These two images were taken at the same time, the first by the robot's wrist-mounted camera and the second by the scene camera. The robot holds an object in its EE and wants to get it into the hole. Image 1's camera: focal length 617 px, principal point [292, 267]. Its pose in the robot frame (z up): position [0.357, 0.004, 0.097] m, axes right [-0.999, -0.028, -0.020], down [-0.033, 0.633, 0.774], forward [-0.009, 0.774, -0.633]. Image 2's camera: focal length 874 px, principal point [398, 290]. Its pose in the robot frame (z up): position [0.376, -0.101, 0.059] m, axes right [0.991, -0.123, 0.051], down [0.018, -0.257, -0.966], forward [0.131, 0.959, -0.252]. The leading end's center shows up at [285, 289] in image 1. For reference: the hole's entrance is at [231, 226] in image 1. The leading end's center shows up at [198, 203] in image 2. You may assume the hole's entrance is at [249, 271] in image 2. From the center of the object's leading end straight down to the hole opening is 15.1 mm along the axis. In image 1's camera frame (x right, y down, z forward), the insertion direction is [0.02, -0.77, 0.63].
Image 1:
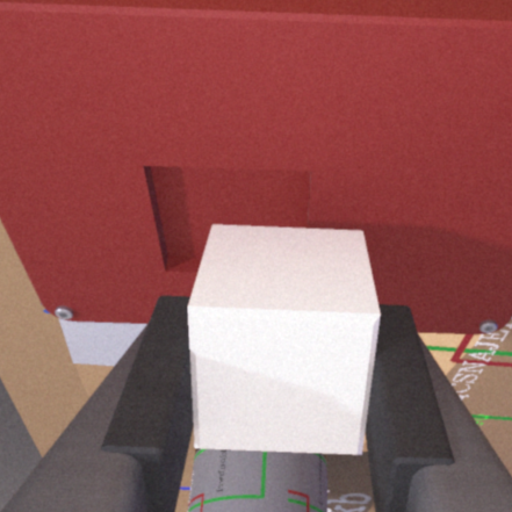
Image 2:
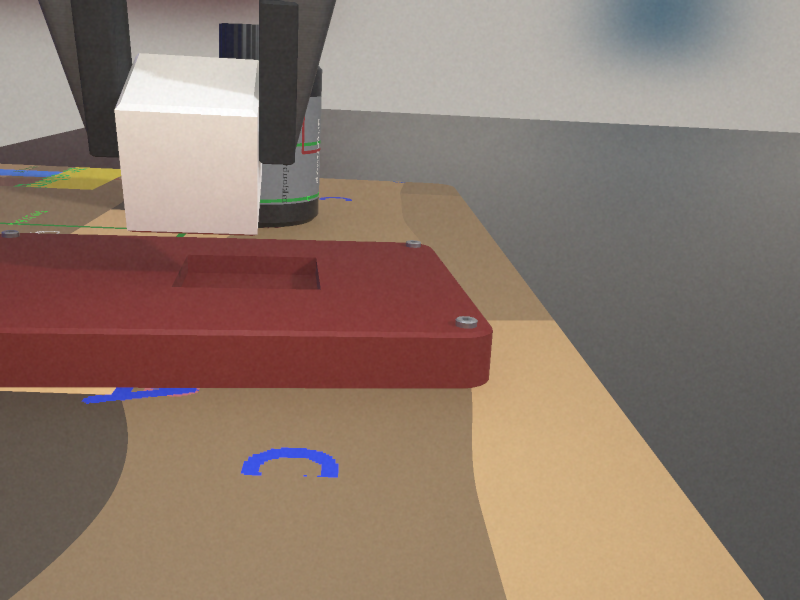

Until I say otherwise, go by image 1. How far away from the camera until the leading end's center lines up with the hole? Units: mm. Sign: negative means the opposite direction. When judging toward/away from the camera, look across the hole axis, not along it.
-0.2
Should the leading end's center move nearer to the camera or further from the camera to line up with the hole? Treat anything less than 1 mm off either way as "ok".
ok
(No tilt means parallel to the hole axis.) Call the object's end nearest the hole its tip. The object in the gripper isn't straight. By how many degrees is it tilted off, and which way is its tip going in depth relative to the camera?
22°, tip away from the camera
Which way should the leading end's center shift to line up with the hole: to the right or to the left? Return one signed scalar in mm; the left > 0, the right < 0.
11.5
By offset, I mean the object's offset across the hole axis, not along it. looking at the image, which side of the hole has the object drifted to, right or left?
right
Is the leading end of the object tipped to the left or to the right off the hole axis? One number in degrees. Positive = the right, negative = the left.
2
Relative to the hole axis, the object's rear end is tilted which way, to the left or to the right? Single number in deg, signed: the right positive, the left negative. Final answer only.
-2
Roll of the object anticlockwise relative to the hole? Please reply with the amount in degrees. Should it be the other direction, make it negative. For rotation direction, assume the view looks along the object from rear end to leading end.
0
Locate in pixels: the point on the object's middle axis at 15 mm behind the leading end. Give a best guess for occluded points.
[283, 334]
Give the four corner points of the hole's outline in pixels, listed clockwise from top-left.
[143, 165], [311, 171], [304, 276], [165, 271]
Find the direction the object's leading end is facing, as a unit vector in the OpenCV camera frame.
[0.01, -0.48, 0.88]
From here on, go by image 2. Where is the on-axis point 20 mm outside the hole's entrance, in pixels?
[250, 184]
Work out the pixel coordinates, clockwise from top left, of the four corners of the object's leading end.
[149, 173], [257, 178], [252, 235], [133, 232]
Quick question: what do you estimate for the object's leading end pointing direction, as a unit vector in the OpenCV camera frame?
[-0.10, 0.80, 0.59]
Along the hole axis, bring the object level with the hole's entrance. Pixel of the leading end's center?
[199, 269]
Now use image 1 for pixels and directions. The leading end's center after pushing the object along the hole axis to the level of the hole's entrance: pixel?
[287, 231]
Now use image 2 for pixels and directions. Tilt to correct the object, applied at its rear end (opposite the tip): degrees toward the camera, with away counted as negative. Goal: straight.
-22°
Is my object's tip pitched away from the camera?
Yes.
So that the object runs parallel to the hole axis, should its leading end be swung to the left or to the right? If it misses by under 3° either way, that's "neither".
neither
